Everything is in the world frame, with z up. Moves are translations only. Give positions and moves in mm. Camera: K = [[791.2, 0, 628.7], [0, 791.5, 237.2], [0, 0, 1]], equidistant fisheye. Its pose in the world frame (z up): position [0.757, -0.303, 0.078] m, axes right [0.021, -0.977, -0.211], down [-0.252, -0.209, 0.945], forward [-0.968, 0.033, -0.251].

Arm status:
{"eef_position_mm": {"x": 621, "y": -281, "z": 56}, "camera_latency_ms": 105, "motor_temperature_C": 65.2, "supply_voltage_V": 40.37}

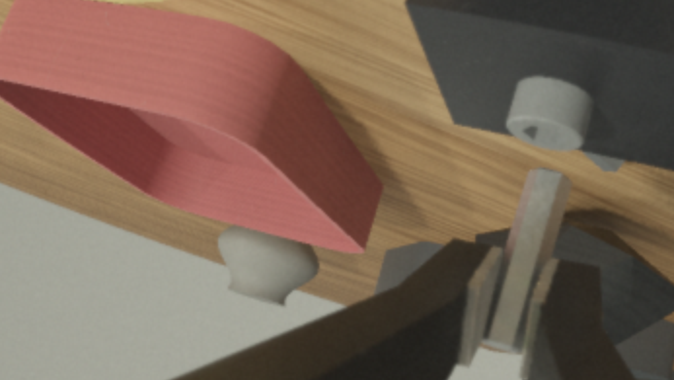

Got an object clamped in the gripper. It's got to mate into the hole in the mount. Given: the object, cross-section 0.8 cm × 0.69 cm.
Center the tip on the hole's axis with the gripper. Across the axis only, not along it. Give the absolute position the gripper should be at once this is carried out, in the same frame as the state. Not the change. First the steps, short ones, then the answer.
Now at {"x": 621, "y": -281, "z": 56}
Move by {"x": 2, "y": 3, "z": 0}
x: 621 + 2 = 623
y: -281 + 3 = -278
z: 56 + 0 = 56
So: {"x": 623, "y": -278, "z": 56}

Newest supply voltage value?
40.37 V
